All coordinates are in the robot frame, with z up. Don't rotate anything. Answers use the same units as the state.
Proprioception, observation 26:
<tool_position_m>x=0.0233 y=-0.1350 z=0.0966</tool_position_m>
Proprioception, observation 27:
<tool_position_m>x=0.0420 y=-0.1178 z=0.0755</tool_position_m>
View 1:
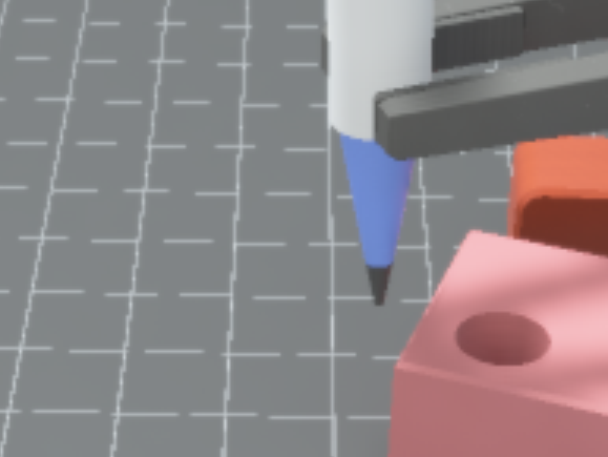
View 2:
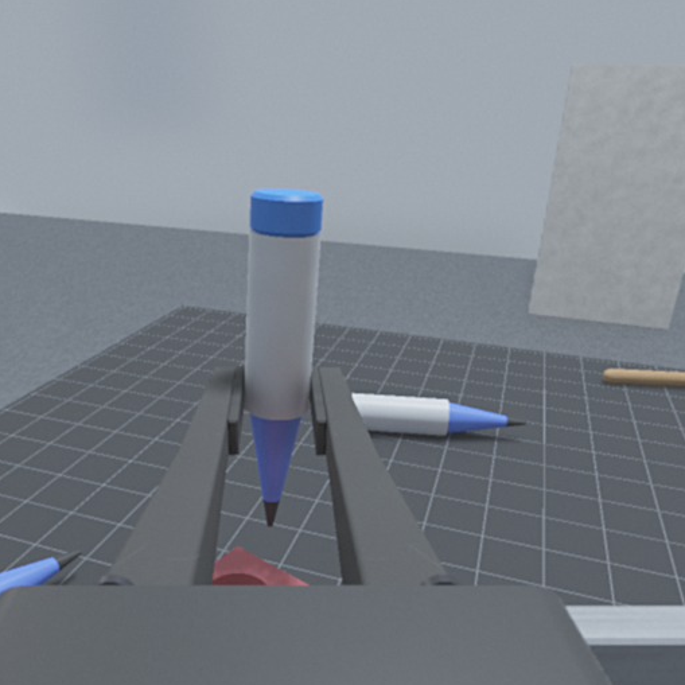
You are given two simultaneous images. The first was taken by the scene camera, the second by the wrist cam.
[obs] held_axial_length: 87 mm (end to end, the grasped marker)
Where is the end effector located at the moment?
x=0.0420 y=-0.1178 z=0.0755

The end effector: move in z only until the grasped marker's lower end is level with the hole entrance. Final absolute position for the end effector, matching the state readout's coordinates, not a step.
x=0.0420 y=-0.1178 z=0.0691
